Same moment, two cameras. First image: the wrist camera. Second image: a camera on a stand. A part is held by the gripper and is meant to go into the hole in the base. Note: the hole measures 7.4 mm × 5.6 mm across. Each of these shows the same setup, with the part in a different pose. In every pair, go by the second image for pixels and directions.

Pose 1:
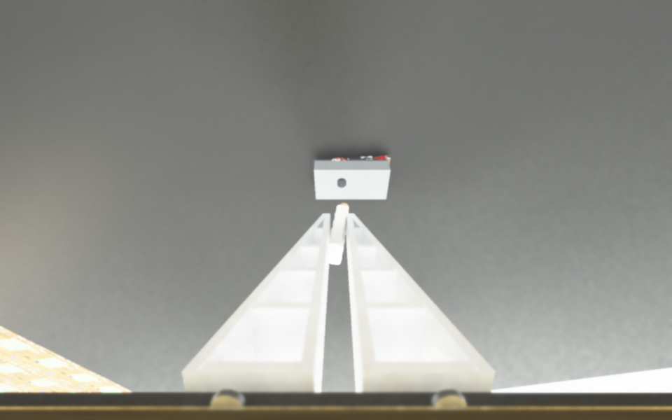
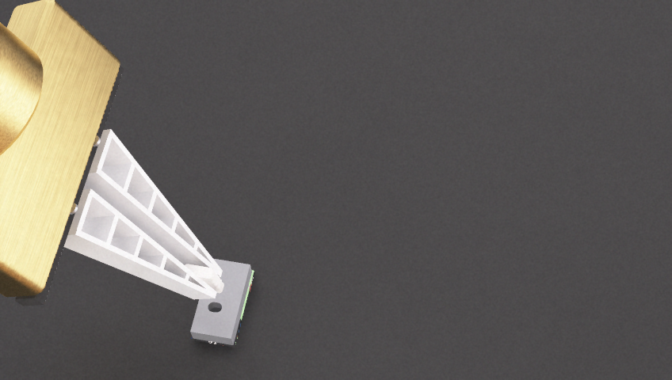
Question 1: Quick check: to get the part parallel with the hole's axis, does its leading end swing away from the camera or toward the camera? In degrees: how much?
7° toward

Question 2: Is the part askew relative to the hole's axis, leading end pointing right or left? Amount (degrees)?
5° right
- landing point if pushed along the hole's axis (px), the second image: (216,305)
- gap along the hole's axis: 20.3 mm

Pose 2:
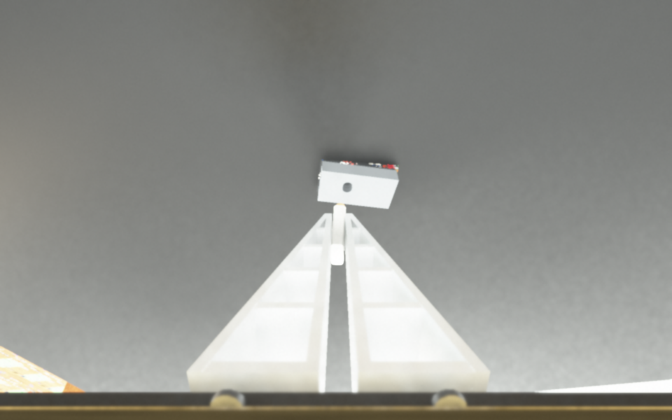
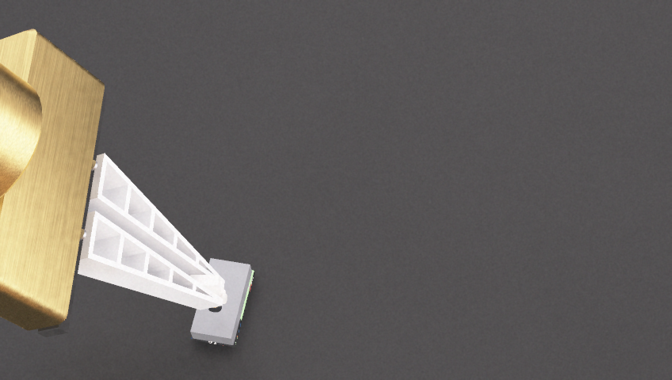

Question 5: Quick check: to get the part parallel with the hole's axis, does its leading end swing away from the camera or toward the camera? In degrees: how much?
2° toward

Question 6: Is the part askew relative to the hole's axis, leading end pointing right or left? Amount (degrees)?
2° right
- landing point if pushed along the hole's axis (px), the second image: (217,314)
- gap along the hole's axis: 14.5 mm

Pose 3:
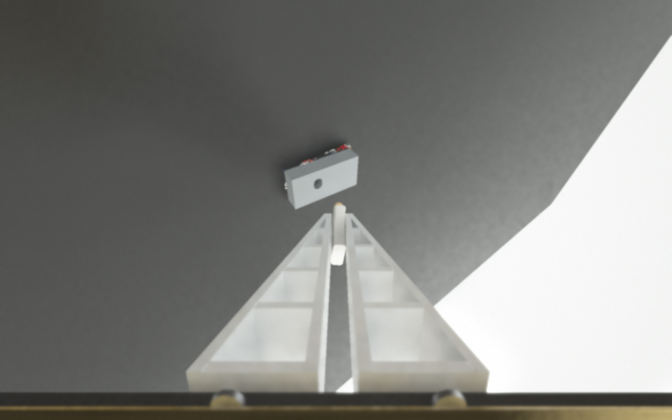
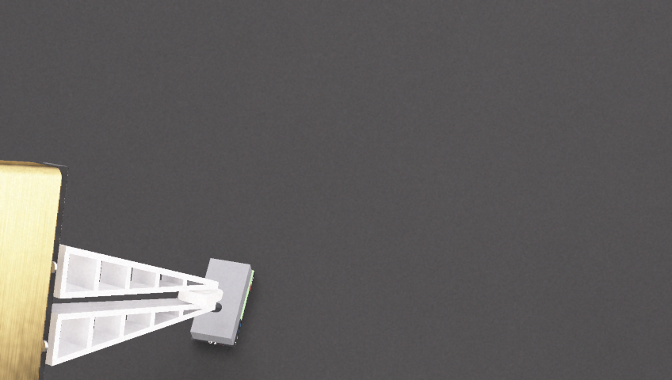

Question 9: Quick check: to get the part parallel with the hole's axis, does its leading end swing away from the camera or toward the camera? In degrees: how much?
27° toward

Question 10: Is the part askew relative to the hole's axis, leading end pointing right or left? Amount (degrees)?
18° right
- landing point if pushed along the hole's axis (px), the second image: (217,306)
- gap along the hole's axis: 20.9 mm
